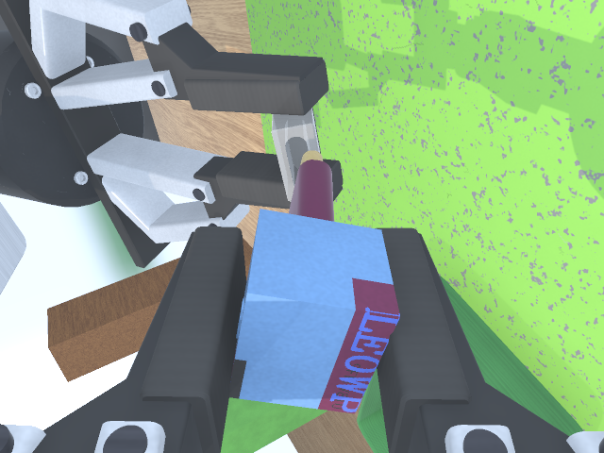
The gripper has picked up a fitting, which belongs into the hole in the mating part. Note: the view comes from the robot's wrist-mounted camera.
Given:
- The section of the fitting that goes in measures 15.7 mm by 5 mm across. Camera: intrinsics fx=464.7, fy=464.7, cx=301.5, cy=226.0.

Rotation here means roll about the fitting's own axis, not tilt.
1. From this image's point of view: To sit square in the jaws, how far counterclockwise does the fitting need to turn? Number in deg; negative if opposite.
11.5
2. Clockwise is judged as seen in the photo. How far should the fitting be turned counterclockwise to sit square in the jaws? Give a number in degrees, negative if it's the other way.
11.5
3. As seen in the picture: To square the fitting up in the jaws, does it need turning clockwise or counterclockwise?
counterclockwise
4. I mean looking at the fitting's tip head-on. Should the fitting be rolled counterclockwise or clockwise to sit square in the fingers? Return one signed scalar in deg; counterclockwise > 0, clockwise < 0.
-11.5
